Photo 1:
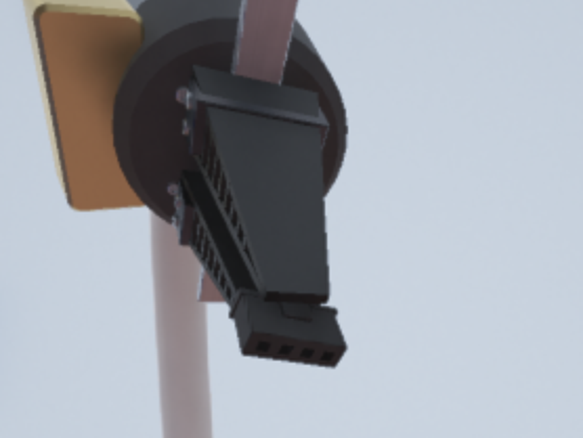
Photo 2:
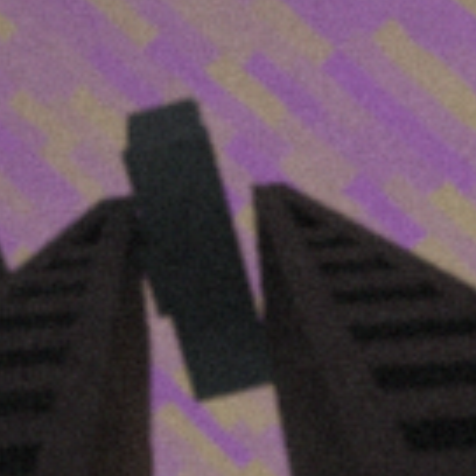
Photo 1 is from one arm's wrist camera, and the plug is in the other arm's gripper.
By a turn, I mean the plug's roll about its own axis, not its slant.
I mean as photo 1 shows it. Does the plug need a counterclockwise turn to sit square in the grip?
Yes
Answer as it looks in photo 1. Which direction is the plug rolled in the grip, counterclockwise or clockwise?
Clockwise
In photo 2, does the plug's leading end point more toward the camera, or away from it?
Away
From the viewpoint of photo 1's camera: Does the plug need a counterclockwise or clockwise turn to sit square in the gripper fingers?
Counterclockwise
